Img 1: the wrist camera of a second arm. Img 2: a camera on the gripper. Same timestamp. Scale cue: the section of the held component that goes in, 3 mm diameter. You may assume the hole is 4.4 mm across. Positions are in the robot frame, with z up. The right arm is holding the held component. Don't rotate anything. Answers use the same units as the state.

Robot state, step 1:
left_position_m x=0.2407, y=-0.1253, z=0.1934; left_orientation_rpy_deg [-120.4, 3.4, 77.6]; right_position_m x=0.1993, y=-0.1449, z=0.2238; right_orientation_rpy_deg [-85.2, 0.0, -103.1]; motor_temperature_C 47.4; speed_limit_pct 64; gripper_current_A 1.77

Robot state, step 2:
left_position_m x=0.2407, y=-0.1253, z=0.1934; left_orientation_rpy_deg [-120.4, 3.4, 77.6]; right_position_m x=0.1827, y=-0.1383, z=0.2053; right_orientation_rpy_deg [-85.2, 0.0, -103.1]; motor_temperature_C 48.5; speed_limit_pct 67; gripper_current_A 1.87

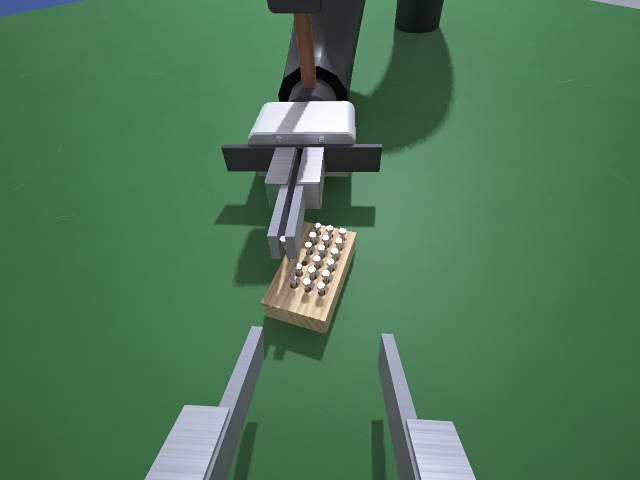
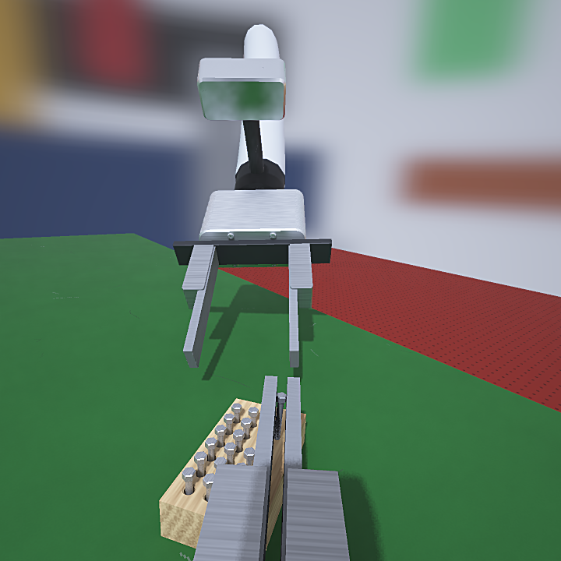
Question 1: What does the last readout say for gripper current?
1.87 A
